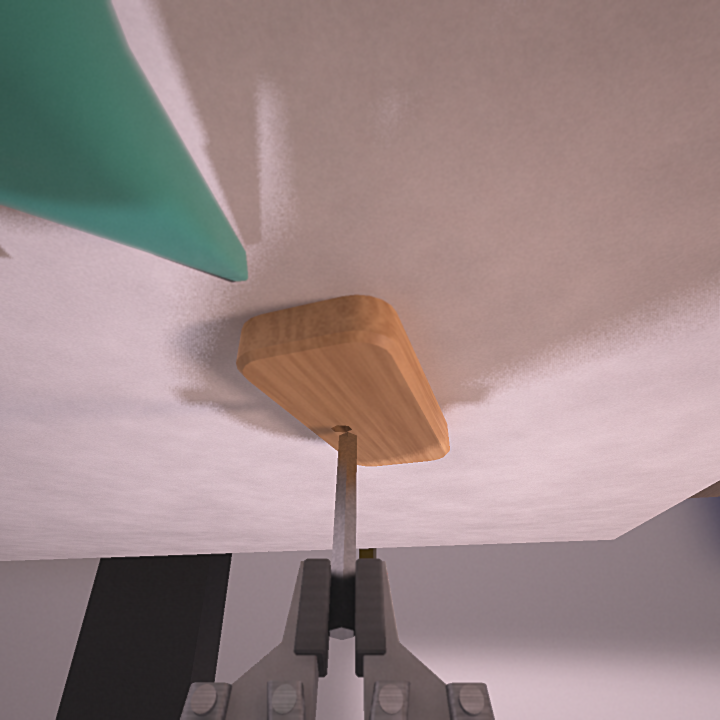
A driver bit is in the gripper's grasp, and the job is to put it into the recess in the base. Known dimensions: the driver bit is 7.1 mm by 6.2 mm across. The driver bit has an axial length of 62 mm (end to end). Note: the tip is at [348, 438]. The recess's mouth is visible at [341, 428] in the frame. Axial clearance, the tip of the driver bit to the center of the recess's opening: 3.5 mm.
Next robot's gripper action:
Tilt the driver bit's back end 26° away from the viewer, pivoting on its tip. Turn it 19° anticlockwise, as seen from its back end. Move the driver bit 2.4 mm to the left. Then guide it straight in.
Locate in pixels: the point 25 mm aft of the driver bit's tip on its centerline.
[346, 497]
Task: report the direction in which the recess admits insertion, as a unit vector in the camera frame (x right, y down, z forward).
[0.00, -0.87, 0.50]
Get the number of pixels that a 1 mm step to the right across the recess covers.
2.8
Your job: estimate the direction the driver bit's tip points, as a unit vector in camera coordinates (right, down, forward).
[0.00, -0.56, 0.83]
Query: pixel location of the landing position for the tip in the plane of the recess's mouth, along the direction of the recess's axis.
[348, 428]
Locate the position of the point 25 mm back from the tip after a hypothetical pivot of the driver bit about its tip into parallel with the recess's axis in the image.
[347, 513]
